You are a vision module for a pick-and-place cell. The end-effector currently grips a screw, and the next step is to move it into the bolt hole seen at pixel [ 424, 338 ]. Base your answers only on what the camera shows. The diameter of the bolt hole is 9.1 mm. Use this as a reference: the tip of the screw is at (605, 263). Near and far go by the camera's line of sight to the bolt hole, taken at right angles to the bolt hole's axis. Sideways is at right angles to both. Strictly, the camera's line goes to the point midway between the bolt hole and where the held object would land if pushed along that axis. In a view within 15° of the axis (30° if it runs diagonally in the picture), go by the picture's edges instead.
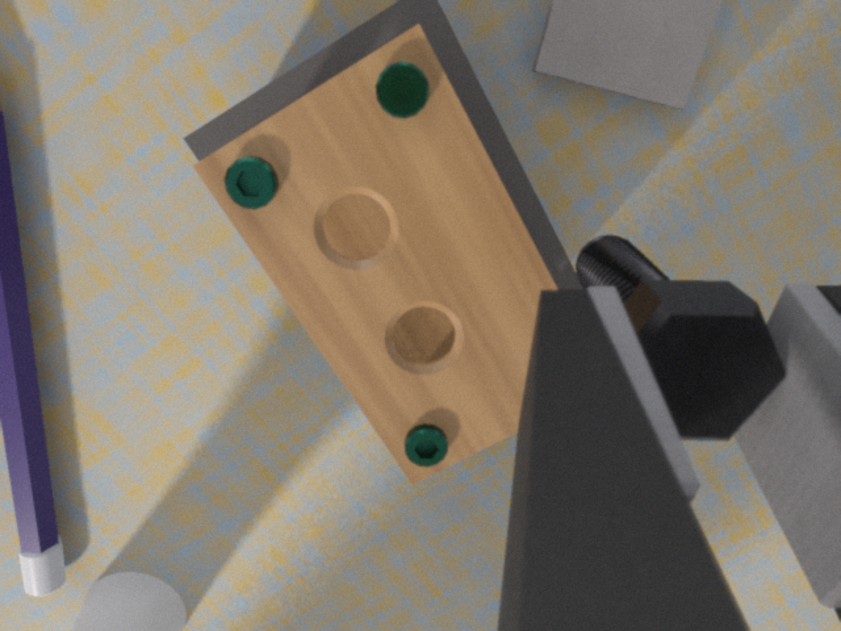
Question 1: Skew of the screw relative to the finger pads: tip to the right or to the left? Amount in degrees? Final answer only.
4° right
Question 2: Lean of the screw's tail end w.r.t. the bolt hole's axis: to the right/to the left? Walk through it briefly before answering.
Tip at (605, 263)
30 mm back along its center line: (693, 370)
If it were straight, that would be at (720, 362)
The difference has a component of 27.7 px to the left
At about 12.77 px/mm, that's 27.7 / 12.77 = 2.2 mm
Its tail end leans asin(2.2 / 30) = 4° that way, so its tip points to the right
So: Left
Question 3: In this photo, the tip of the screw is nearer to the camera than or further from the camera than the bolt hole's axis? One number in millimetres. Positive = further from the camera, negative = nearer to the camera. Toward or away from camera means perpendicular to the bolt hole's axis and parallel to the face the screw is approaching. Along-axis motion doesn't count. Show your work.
Tip at (605, 263), bolt hole at (424, 338)
Gap along the axis ≈ 5.9 mm
Pushed straight in, it lands at (592, 252)
Its miss has a component of 1.6 px nearer to the camera
Scale that way ≈ 6.77 px/mm
Offset = 1.6 / 6.77 = 0.2 mm
So: -0.2
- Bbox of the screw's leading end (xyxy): [575, 234, 636, 292]
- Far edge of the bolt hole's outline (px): (438, 364)
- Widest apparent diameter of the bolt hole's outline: 64 px
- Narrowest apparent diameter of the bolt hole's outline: 59 px
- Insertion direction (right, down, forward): [-0.03, -0.34, 0.94]
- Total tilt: 4°
